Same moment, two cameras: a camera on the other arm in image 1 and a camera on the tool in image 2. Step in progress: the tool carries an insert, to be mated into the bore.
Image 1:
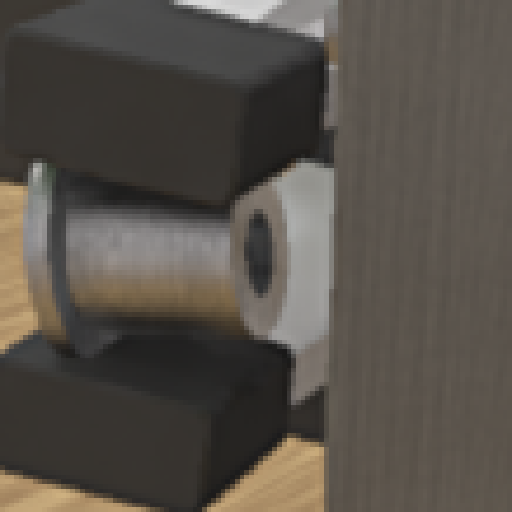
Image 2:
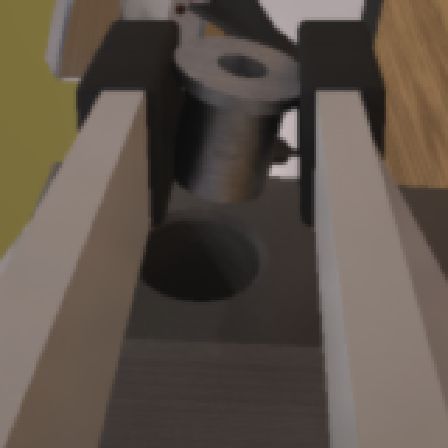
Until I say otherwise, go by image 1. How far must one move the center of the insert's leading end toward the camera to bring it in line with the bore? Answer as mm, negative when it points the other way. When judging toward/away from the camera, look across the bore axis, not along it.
0.1
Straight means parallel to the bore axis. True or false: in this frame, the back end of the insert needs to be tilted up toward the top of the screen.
True
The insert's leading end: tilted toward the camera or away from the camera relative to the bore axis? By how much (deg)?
Toward, 1°
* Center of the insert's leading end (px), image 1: (260, 253)
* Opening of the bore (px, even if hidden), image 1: (408, 253)
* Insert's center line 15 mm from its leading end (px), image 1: (87, 250)
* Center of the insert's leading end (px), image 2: (218, 173)
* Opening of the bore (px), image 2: (198, 251)
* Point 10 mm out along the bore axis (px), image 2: (204, 189)
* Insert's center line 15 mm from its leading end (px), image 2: (241, 75)
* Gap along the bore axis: 12.5 mm
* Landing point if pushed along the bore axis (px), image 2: (210, 250)
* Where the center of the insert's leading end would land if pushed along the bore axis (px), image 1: (406, 274)
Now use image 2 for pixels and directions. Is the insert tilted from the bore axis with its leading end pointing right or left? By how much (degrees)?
Left, 7°
